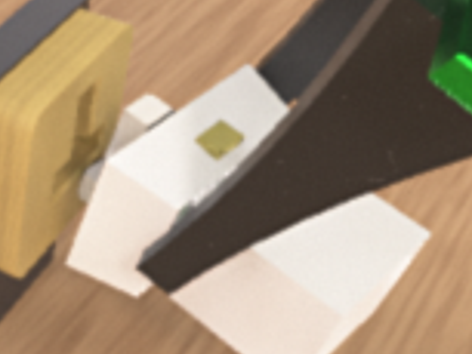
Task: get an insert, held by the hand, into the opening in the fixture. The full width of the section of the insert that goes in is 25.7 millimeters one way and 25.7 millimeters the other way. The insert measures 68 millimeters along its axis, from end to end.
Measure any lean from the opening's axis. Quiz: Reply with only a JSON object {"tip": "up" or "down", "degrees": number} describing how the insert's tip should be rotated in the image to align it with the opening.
{"tip": "down", "degrees": 15}
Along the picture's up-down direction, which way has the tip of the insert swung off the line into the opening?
Upward
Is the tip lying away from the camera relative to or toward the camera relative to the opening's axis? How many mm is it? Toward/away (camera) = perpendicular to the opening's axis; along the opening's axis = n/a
Hard to tell from this view: somewhere between 6.0 mm away and 17.0 mm away. I'd look again from closer, or from another side.
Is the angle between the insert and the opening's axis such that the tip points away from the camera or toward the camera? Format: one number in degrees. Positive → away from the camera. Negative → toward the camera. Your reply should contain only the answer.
3
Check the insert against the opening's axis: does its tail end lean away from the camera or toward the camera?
Toward
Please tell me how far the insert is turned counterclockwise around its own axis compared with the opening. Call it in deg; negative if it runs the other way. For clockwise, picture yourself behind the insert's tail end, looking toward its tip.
2
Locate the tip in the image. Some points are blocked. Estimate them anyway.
[121, 137]
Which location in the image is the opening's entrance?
[83, 133]
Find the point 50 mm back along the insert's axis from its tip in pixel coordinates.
[291, 263]
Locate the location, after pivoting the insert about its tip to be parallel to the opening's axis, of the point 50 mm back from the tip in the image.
[323, 213]
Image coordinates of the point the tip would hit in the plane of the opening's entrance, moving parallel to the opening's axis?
[104, 130]
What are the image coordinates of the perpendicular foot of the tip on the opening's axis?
[101, 140]
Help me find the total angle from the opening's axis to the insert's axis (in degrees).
15°
